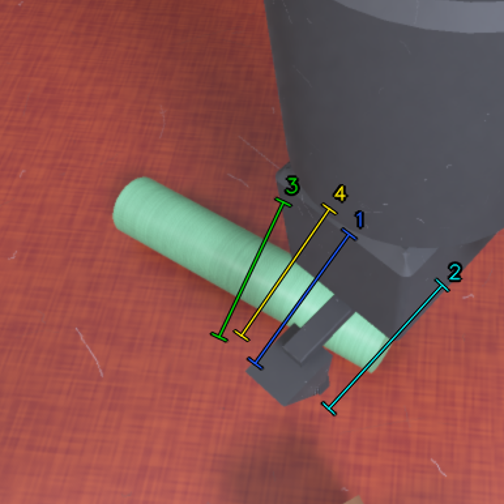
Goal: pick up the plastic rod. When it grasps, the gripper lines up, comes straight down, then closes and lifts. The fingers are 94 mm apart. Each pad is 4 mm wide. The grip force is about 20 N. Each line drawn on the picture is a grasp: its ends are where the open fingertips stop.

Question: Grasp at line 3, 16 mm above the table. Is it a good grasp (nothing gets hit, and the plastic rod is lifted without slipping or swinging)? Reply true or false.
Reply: true
